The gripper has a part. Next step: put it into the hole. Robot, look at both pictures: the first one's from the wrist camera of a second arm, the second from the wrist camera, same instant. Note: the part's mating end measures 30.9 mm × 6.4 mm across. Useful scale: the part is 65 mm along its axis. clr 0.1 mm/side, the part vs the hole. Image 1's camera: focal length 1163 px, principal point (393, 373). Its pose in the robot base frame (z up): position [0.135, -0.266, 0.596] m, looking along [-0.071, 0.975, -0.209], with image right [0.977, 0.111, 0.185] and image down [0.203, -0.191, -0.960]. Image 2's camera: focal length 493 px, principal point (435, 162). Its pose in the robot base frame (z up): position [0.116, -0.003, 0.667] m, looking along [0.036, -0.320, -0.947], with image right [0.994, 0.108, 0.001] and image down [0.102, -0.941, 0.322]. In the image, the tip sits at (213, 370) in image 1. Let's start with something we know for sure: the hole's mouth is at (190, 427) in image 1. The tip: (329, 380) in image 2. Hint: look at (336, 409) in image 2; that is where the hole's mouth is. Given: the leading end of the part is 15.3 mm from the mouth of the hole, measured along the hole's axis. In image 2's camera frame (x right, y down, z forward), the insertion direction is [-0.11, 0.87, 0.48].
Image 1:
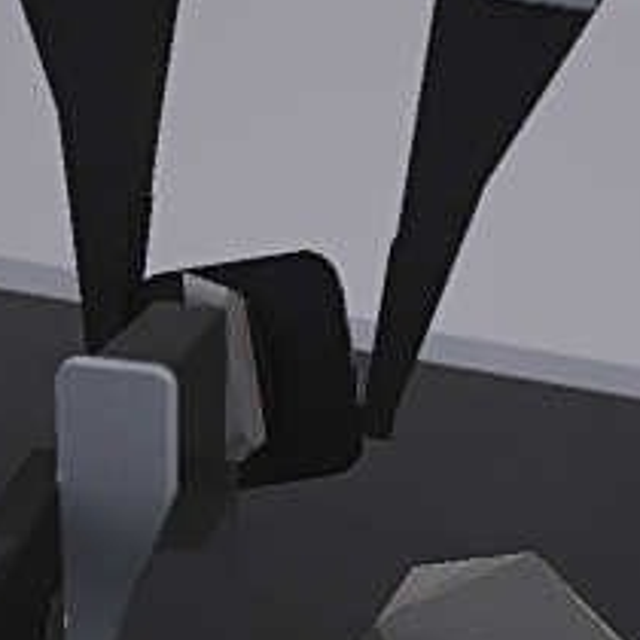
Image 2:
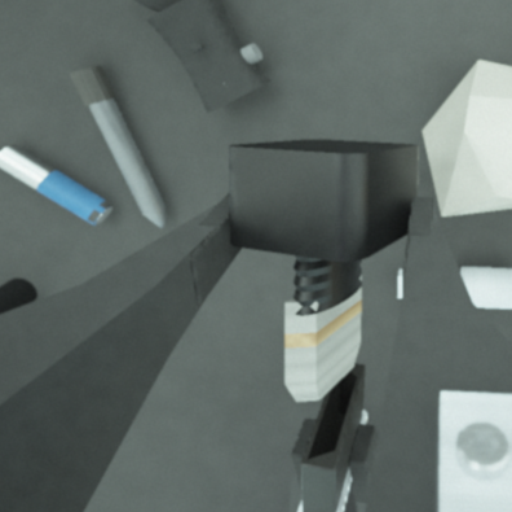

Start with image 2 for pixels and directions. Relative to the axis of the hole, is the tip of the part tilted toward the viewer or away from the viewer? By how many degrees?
23 degrees toward
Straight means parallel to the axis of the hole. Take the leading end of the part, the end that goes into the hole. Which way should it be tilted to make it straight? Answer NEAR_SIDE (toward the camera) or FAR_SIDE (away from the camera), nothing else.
FAR_SIDE
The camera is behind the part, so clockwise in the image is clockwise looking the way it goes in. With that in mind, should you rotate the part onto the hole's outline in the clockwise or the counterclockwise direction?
Rotate it in the counterclockwise direction.
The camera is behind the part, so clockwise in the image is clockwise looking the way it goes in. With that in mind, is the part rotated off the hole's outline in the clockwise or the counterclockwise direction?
It's rotated off in the clockwise direction.
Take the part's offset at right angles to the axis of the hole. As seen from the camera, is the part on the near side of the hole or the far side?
near
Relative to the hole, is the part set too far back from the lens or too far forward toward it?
Too far forward toward the lens, 1.7 mm.
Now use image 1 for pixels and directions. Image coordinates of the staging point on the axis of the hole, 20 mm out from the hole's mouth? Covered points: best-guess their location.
(231, 373)
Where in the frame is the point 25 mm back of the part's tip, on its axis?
(236, 372)
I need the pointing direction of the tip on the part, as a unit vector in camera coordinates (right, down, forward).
[0.01, -0.01, -1.00]
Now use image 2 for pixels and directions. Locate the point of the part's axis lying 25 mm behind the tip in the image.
(330, 292)
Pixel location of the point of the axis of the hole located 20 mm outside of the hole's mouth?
(337, 363)
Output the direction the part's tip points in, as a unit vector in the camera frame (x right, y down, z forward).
[-0.03, 0.99, 0.10]
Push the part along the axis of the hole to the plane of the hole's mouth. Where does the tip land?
(329, 415)
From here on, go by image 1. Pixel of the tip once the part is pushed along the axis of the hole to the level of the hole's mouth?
(180, 410)
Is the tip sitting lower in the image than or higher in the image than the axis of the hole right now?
Higher
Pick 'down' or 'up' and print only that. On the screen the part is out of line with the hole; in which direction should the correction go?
down
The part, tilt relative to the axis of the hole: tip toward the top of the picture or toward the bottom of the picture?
Up
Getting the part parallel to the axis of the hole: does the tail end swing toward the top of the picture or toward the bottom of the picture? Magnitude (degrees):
21 degrees up
